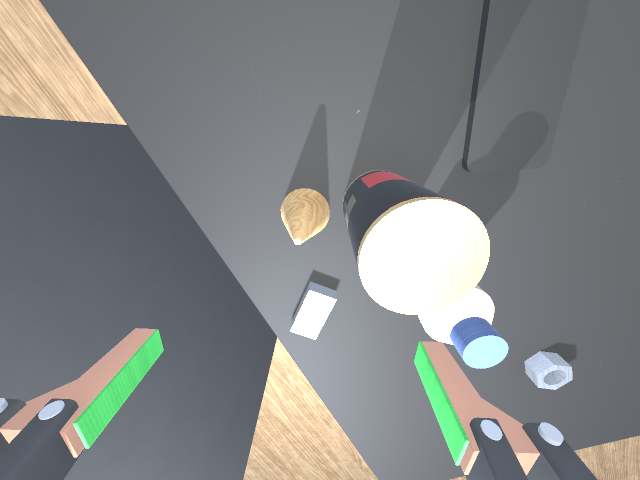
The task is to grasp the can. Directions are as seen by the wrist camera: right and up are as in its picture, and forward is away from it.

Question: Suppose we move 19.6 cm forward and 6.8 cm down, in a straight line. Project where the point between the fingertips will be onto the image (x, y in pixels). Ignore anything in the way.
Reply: (309, 331)

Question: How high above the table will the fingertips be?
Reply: 0.7 cm

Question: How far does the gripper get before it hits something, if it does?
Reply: All the way
